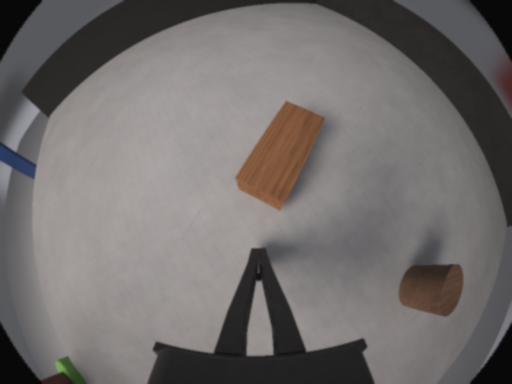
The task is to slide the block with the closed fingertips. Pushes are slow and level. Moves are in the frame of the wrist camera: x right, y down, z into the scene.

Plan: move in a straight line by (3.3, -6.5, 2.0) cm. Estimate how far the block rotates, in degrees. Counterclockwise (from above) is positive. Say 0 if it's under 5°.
18

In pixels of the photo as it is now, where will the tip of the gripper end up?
(295, 177)

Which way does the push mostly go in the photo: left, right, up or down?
up
